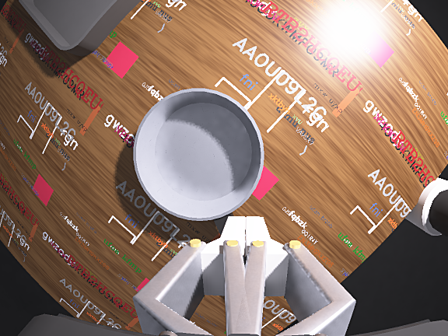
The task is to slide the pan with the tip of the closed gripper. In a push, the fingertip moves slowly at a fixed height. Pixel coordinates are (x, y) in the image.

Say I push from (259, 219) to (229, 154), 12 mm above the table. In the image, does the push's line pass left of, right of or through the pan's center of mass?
Right of it

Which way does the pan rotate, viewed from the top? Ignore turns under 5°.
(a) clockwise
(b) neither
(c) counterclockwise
c
